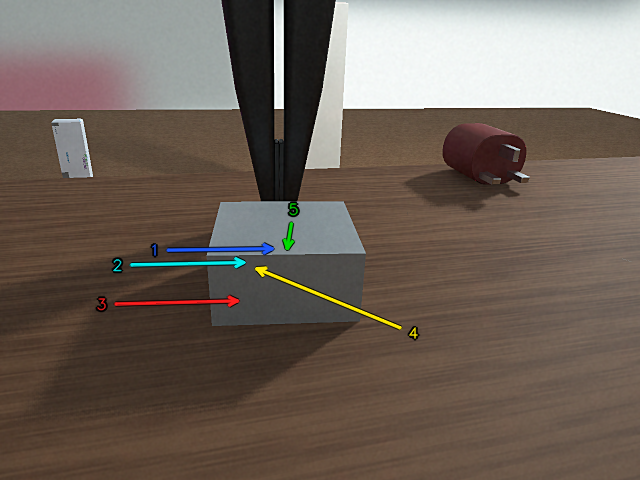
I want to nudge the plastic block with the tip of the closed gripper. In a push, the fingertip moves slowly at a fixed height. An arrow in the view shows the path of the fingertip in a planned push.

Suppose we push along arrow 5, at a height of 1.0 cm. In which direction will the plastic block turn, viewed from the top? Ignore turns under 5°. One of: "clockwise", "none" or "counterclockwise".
none
